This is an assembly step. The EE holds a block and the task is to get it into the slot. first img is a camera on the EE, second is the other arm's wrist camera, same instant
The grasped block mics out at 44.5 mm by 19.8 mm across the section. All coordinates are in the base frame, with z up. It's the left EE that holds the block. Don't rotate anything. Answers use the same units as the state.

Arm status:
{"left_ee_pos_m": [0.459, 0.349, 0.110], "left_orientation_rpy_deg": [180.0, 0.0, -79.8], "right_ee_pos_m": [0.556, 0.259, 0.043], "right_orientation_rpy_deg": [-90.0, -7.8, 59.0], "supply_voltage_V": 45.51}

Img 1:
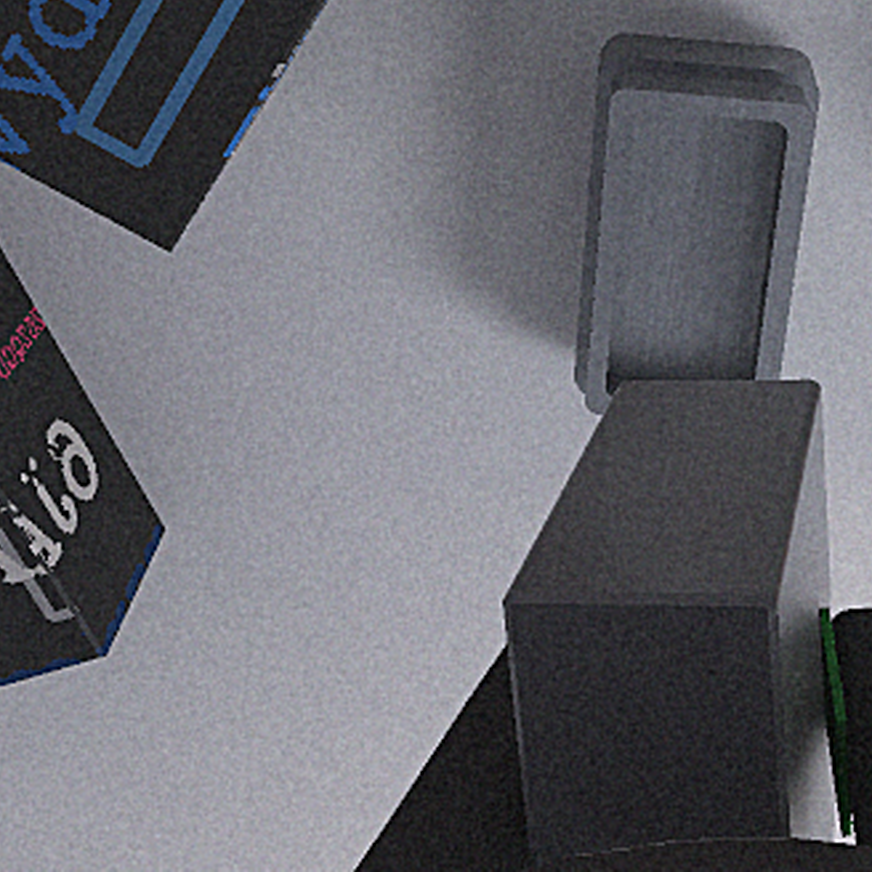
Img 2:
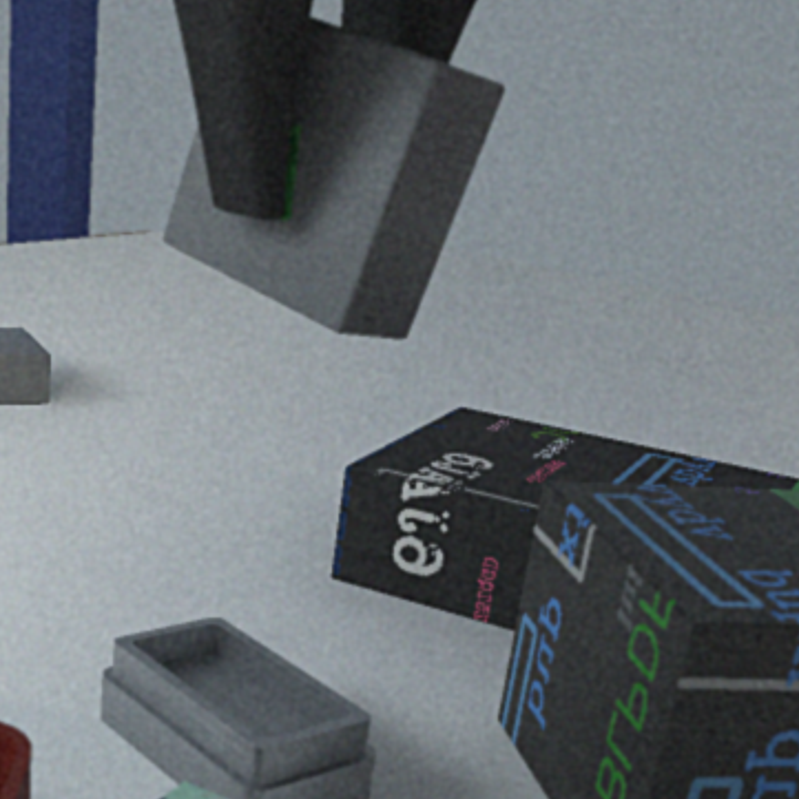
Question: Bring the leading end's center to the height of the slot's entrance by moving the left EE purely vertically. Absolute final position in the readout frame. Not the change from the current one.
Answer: [0.459, 0.349, 0.032]

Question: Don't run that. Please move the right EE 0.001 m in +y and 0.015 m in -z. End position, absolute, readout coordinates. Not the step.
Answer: [0.556, 0.260, 0.028]
